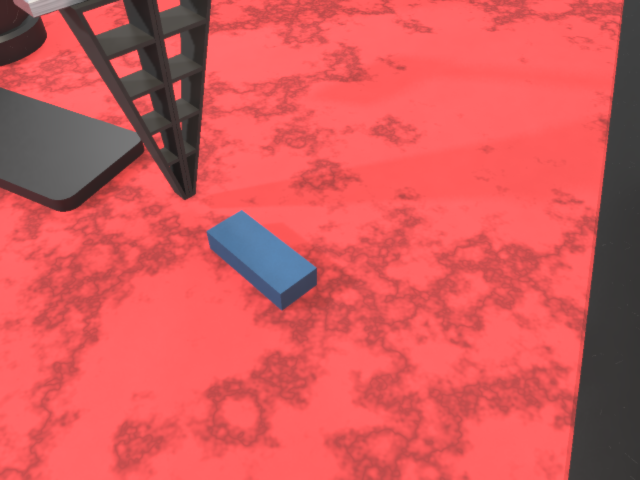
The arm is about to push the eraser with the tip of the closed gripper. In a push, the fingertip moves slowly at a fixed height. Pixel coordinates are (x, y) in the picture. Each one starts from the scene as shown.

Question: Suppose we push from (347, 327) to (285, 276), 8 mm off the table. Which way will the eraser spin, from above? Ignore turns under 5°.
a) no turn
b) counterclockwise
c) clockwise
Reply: a

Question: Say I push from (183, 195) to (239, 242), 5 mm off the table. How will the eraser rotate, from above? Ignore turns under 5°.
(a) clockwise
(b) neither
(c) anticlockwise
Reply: b

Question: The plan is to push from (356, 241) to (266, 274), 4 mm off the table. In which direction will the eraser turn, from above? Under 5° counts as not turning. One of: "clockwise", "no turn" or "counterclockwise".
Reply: clockwise
